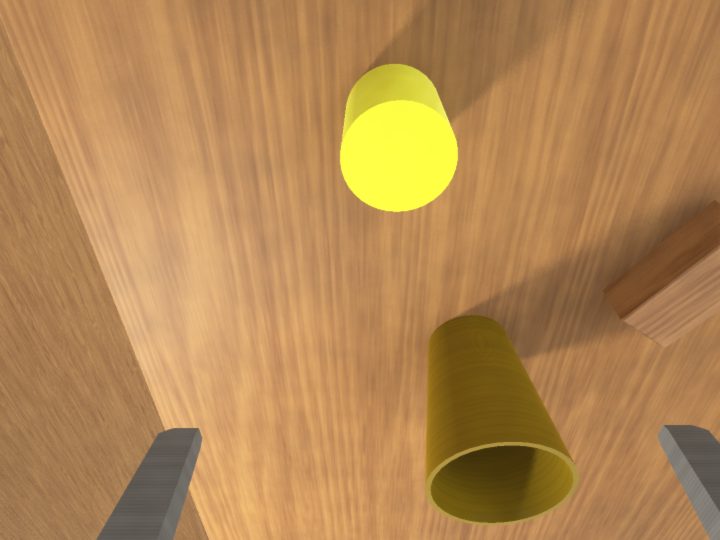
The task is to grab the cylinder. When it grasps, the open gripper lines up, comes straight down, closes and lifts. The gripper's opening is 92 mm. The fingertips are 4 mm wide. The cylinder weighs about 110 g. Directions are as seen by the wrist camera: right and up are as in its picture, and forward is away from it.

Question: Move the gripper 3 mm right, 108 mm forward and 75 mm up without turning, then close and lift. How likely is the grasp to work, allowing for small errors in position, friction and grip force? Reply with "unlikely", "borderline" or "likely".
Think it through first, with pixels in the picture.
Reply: Open fingertips: (290, 171) and (507, 166)
Their height above the table: 68 mm
Way in: clear.
Between the pads: nothing. They close 6 mm short of it.
Answer: unlikely

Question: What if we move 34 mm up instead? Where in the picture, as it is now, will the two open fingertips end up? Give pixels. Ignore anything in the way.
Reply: (200, 268) and (660, 260)

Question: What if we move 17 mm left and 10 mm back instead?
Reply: (89, 452) and (601, 449)
